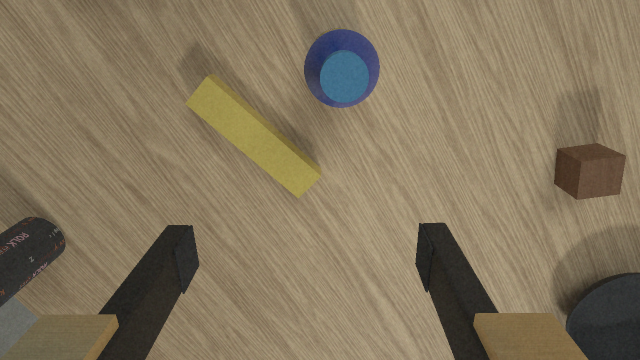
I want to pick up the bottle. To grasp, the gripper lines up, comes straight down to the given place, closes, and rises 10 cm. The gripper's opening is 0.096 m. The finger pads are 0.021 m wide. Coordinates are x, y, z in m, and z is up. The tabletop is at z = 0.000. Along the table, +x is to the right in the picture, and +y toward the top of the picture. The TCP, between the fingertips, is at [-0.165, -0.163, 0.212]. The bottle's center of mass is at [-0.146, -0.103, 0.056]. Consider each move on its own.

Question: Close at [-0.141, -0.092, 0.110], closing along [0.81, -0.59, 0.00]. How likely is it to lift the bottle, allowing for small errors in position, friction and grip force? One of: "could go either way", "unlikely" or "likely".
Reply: likely

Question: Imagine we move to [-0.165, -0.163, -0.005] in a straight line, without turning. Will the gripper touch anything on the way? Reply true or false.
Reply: true

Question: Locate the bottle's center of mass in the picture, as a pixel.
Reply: [339, 64]

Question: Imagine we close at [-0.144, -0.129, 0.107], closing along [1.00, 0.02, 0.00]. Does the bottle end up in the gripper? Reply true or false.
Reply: false

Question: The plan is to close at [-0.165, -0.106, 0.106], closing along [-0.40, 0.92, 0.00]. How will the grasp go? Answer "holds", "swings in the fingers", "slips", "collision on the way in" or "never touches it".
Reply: slips

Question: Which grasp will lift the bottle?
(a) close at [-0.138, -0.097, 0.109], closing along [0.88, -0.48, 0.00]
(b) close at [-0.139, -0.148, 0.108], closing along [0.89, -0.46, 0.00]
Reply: (a)

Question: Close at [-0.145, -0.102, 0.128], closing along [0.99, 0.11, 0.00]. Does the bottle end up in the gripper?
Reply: Yes

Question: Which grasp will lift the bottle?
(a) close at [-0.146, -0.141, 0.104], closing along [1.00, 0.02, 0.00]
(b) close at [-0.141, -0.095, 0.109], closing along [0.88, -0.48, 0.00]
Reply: (b)

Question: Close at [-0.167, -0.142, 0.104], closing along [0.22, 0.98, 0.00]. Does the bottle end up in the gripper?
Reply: No.

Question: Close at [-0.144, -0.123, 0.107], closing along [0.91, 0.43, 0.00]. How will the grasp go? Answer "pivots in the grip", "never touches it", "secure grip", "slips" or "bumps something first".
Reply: slips
